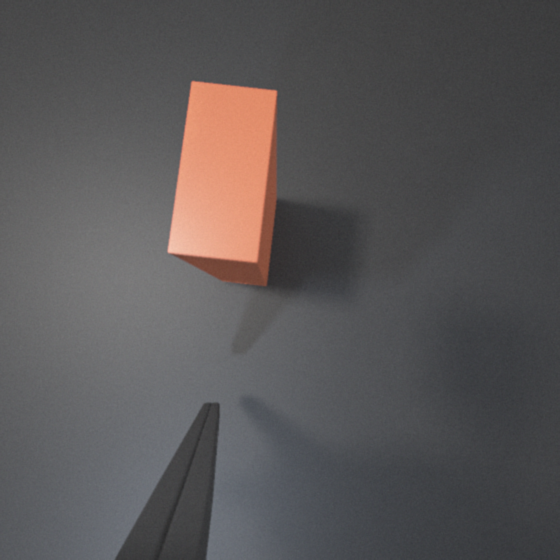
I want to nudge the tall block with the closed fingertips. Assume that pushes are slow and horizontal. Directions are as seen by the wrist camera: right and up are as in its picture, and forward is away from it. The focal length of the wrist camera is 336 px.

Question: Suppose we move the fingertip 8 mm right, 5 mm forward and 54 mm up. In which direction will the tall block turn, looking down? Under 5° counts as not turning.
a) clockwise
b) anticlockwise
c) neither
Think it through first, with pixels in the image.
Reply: The push goes from [212, 406] to [235, 263].
In the image, it goes mostly up.
The center of mass is at [241, 216]. Projected to the push's height, it's at [245, 227].
The push's line passes through the center of mass.
Pushing up, through the center of mass, slides it with almost no turn.
Answer: c

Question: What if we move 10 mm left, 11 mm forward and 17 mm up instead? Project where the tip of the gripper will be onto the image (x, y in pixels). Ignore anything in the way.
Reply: [193, 354]
